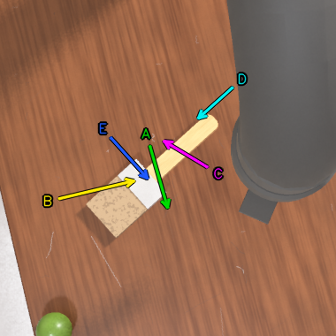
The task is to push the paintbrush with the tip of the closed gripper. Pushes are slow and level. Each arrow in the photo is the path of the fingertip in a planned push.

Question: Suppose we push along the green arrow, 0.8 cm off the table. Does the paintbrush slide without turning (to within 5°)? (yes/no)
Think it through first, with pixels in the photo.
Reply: The push goes from [149, 146] to [167, 207].
In the photo, it goes mostly down.
The center of mass is at [147, 179].
The push's line passes right of the center of mass.
Pushing down, right of the center of mass, turns it clockwise.
Answer: no
